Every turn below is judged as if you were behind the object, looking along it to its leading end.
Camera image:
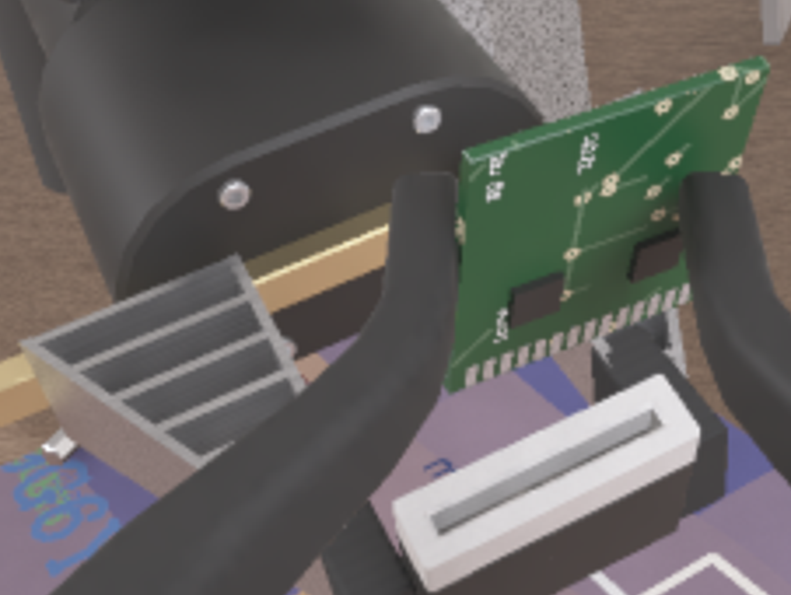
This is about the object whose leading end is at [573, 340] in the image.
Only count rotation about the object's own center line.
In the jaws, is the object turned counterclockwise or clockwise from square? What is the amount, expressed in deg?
counterclockwise, 27°

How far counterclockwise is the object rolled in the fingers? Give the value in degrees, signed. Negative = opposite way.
27
